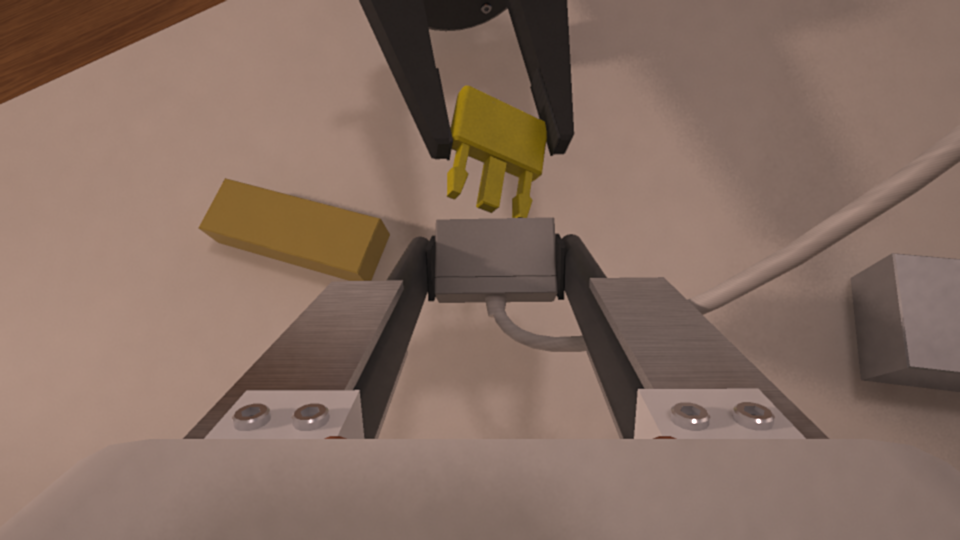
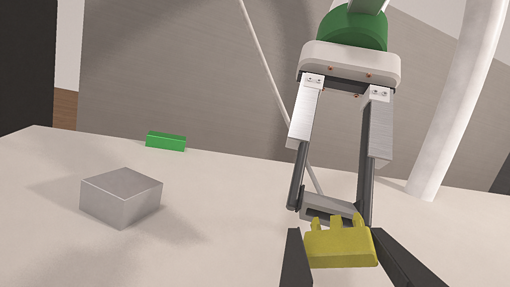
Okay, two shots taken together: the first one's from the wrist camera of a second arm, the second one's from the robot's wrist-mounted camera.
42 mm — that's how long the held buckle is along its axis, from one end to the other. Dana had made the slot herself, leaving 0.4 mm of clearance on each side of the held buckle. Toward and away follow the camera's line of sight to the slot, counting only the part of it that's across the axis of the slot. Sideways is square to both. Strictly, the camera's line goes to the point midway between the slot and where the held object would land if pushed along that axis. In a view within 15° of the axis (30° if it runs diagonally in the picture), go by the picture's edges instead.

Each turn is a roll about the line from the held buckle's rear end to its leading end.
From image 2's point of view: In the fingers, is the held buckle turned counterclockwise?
Yes
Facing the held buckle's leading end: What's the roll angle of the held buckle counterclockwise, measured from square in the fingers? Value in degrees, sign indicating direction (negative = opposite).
-16
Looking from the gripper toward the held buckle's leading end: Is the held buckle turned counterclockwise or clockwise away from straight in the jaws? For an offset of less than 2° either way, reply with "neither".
Counterclockwise
